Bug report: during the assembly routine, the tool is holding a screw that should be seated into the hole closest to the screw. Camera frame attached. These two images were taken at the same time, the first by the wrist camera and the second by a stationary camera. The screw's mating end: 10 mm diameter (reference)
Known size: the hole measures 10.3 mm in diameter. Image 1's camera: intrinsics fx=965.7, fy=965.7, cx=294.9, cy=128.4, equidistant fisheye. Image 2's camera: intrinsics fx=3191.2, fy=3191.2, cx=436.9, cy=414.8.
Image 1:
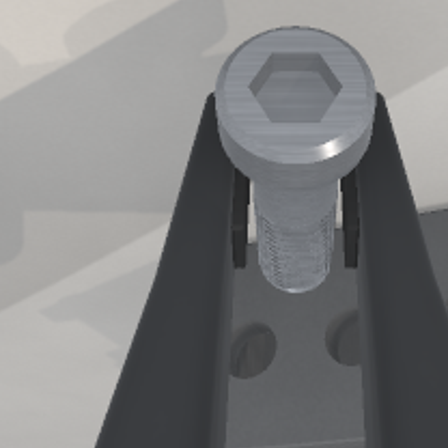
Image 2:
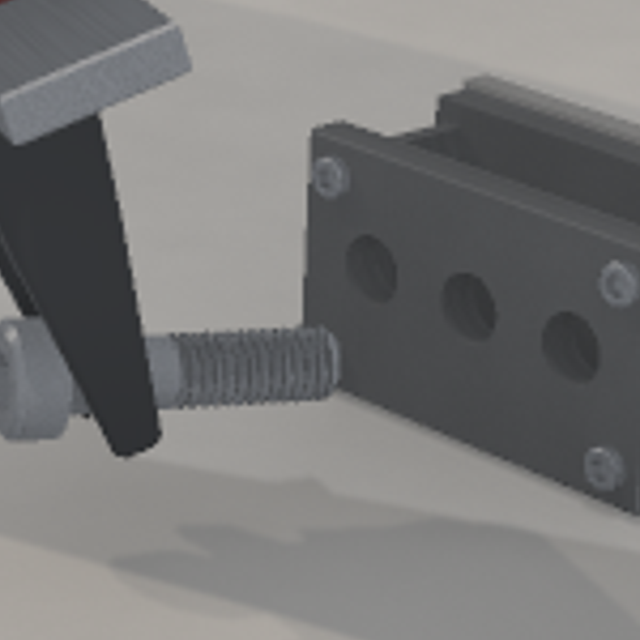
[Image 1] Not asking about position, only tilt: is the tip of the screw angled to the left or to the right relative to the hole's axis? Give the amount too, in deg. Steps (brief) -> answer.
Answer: Tip at (295, 260)
30 mm back along its center line: (295, 157)
If it were straight, that would be at (195, 152)
The difference has a component of 94.2 px to the right
At about 8.52 px/mm, that's 94.2 / 8.52 = 11.1 mm
Its rear end leans asin(11.1 / 30) = 22° that way, so its tip points to the left
=> Left, 22 degrees
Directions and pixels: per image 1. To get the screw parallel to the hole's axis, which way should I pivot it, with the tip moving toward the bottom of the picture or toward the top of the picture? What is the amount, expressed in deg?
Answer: Down, 4 degrees
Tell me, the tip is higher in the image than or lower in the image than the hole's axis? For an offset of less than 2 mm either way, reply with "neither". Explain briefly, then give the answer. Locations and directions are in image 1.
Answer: Tip at (295, 260), hole at (355, 335)
Gap along the axis ≈ 27.0 mm
Pushed straight in, it lands at (358, 326)
Its miss has a component of 8.0 px toward the top of the picture
Scale that way ≈ 5.83 px/mm
Offset = 8.0 / 5.83 = 1.4 mm
=> neither
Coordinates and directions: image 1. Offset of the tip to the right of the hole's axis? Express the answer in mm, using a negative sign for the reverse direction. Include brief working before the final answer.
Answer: Tip at (295, 260), hole at (355, 335)
Gap along the axis ≈ 27.0 mm
Pushed straight in, it lands at (358, 326)
Its miss has a component of 3.2 px to the right
Scale that way ≈ 6.03 px/mm
Offset = 3.2 / 6.03 = 0.5 mm
=> +0.5
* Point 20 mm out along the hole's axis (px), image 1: (310, 288)
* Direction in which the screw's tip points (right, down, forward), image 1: [0.00, 0.49, 0.87]
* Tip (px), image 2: (324, 363)
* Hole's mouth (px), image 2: (468, 308)
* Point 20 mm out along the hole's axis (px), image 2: (365, 342)
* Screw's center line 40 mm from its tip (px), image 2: (33, 379)
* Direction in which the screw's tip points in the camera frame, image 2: [0.90, -0.06, 0.43]
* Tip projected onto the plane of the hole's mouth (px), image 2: (464, 317)
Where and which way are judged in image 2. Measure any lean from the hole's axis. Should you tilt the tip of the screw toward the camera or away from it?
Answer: away
